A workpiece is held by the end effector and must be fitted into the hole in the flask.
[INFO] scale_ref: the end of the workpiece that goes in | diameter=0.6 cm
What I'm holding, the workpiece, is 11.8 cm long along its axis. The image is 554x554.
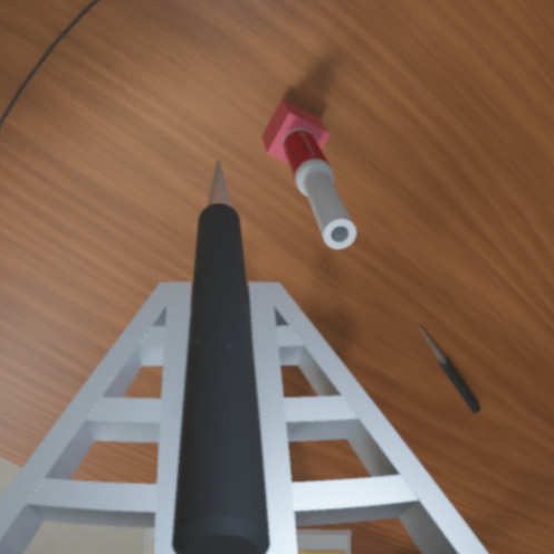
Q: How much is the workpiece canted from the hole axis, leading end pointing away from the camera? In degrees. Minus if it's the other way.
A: 5
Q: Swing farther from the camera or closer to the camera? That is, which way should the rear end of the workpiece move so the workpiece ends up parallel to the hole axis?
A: Farther
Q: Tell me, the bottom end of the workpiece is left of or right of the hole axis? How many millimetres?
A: 29 mm left
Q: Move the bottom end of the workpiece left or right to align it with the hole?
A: Right
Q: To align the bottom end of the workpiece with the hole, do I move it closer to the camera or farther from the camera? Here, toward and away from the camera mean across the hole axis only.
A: Farther
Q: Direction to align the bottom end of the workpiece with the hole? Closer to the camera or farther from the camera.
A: Farther
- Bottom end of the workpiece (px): (218, 162)
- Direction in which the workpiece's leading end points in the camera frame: [0.02, -0.42, 0.91]
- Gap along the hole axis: 25 mm
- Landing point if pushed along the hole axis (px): (217, 135)
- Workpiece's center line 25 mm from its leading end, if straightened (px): (219, 199)
